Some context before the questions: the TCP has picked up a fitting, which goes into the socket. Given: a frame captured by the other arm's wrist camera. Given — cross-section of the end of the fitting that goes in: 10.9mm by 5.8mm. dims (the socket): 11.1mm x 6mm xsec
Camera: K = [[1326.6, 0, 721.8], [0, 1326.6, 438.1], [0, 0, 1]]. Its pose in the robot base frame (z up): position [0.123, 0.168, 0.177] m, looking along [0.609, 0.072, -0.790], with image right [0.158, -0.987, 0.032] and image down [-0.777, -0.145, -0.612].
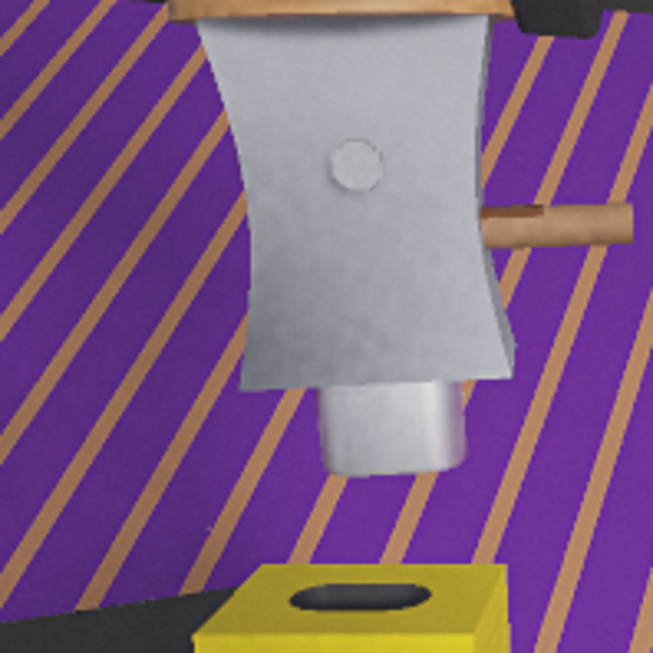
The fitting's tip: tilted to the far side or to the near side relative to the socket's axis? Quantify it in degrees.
Far side, 1°
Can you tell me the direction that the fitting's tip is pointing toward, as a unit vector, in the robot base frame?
[-0.59, -0.14, -0.80]
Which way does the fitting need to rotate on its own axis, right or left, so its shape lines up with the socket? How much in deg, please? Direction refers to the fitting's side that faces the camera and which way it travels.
Left, 7°
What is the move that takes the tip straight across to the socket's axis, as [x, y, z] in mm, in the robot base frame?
[-0.9, 3.2, 0.2]
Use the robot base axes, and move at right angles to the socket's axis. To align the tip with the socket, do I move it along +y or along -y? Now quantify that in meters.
+y, 0.003 m
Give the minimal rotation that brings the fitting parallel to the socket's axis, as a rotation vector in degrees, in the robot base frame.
[1, 1, -1]
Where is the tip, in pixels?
x=395, y=464
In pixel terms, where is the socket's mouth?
x=360, y=596
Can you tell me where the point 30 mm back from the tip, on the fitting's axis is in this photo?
x=359, y=60
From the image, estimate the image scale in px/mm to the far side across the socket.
4.4
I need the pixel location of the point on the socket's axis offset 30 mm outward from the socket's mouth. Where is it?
x=333, y=212
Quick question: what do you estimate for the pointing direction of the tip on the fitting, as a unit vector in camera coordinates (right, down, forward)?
[0.02, 0.96, 0.26]
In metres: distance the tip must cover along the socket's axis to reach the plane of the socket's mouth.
0.011 m
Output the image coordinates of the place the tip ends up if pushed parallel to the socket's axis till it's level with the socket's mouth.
x=404, y=594
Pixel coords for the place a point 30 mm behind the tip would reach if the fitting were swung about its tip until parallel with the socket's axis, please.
x=370, y=60
